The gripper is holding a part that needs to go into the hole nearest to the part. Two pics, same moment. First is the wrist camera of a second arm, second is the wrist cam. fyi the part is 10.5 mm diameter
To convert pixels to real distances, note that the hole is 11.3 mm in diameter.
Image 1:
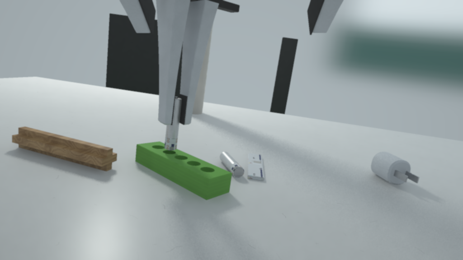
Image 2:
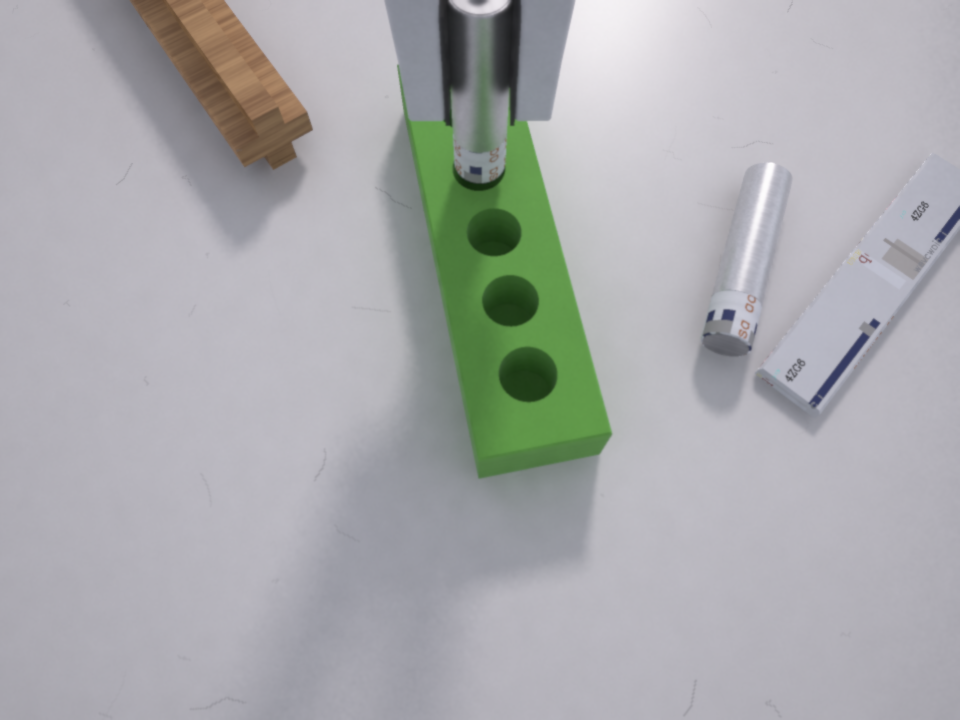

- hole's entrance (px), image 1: (169,152)
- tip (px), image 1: (170,148)
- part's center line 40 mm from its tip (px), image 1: (175,103)
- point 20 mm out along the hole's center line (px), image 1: (171,129)
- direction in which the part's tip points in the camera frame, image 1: [-0.14, 0.97, 0.21]
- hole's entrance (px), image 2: (478,168)
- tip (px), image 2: (479,162)
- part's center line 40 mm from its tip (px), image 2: (479,10)
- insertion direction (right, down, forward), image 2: [0.00, 0.35, 0.94]
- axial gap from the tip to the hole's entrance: 3 mm
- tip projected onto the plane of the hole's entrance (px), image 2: (479,172)
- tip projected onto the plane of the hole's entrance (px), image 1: (170,152)
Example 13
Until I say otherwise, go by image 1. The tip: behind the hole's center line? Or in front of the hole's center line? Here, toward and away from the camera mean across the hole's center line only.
in front
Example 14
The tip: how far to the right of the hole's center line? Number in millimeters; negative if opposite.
1
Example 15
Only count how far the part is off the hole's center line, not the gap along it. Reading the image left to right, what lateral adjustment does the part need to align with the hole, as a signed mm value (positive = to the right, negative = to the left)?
-1 mm
